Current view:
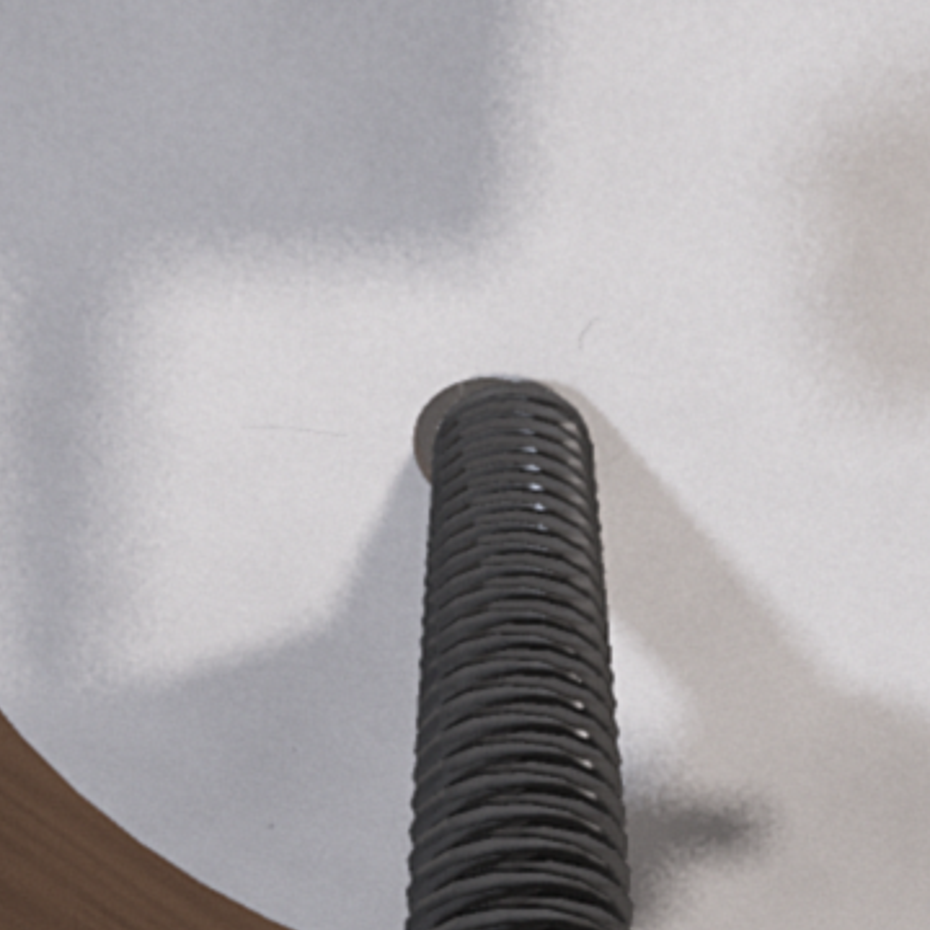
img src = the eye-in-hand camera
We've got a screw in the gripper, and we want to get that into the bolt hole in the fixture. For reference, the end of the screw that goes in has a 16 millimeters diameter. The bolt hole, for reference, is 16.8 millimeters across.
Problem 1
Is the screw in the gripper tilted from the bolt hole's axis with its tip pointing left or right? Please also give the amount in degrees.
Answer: Left, 8°

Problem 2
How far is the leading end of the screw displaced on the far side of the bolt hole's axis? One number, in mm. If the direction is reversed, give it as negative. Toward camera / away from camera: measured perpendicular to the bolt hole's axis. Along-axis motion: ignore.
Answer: -4

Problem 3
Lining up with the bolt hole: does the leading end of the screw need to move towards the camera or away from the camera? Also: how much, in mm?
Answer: Away, 4 mm

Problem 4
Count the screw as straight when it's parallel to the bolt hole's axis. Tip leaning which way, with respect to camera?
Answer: Toward the camera.

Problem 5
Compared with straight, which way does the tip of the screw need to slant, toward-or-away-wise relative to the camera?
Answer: Away from the camera

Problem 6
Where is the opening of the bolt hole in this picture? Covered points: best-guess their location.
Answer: [493, 449]

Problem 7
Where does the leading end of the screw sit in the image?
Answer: [513, 443]

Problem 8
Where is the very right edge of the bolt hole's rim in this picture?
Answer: [572, 466]

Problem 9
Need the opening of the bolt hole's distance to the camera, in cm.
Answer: 12.8 cm

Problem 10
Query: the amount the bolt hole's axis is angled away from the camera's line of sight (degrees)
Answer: 33°

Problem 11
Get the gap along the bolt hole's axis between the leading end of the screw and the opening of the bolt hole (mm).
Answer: 4 mm

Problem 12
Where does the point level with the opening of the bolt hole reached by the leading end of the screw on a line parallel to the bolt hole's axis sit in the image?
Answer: [517, 423]

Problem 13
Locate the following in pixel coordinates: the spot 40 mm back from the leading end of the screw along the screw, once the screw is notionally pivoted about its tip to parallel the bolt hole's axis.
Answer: [454, 735]

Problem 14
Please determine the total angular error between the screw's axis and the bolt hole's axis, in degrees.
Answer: 10°
